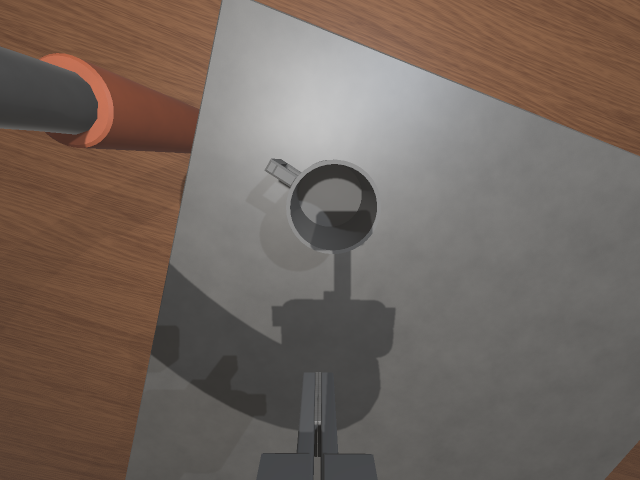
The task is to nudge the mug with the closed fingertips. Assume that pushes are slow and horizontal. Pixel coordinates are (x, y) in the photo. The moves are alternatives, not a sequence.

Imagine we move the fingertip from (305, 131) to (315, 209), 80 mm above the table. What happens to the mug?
It slides, and turns counterclockwise by about 20° (seen from above).

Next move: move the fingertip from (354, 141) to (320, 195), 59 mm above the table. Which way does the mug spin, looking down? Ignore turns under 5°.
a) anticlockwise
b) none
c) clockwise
a
